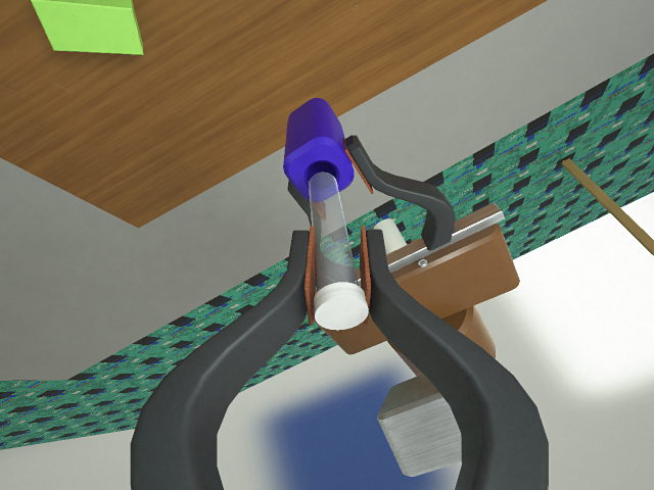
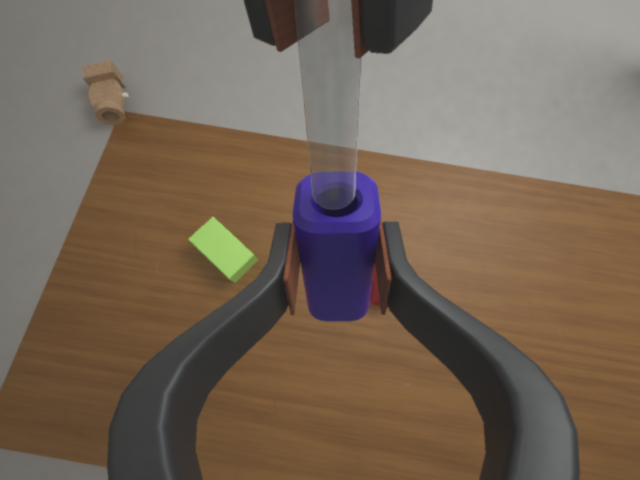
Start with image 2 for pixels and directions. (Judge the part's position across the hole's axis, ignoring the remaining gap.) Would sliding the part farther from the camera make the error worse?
No

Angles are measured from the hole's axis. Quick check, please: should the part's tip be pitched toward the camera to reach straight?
Yes

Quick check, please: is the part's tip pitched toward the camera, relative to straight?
No

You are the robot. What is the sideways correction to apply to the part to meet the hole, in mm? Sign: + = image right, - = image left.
+1 mm

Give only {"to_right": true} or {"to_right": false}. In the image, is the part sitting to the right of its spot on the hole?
{"to_right": false}

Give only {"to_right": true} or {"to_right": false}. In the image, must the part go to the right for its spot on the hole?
{"to_right": true}
